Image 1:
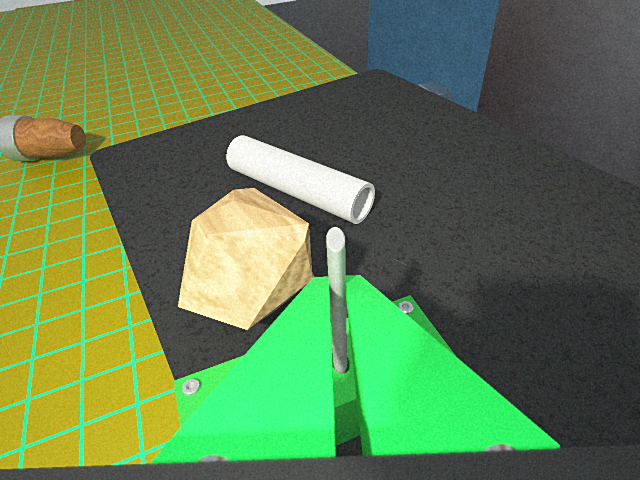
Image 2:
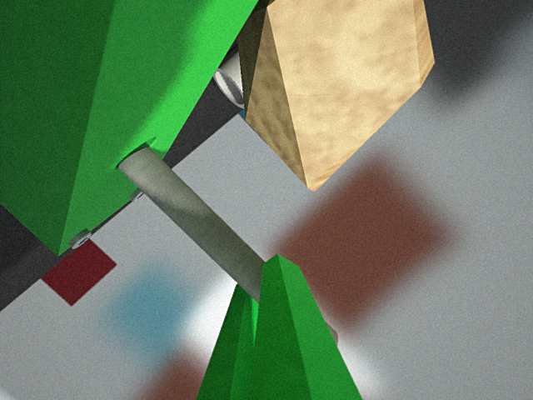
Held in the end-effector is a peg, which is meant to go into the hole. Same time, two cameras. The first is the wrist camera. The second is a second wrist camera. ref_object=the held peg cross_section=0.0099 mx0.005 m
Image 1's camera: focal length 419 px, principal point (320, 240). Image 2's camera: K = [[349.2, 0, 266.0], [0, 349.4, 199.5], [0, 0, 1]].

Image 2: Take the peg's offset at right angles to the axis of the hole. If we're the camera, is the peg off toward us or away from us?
toward us
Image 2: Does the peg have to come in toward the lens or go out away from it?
out
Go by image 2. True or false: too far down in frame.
True
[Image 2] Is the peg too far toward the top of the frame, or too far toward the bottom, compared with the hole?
Too far toward the bottom
